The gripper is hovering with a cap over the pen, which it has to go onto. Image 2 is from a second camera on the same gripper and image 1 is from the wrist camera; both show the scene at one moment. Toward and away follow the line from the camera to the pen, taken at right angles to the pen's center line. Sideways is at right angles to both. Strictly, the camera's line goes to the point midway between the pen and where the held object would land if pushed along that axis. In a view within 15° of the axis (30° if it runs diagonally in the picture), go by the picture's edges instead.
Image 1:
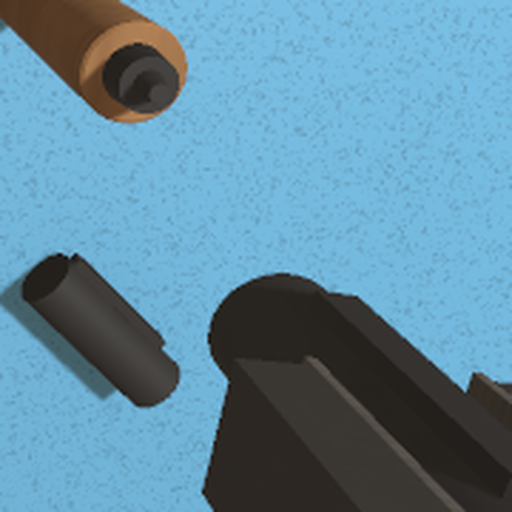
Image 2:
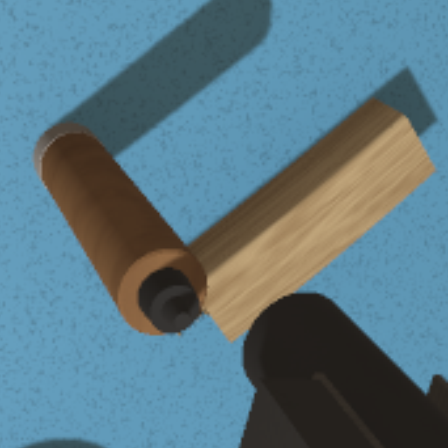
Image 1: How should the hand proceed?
Move the cap 18 mm toward the top of the picture. Then slide it straight on.
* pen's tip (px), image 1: [159, 94]
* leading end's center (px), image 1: [272, 330]
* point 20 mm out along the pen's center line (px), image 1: [209, 132]
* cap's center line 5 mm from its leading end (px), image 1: [291, 350]
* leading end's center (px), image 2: [294, 344]
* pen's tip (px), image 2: [182, 321]
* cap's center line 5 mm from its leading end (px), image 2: [307, 359]
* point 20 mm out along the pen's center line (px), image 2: [217, 372]
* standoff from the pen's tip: 45 mm
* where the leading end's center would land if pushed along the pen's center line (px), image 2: [195, 229]
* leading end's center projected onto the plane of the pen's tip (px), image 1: [147, 197]
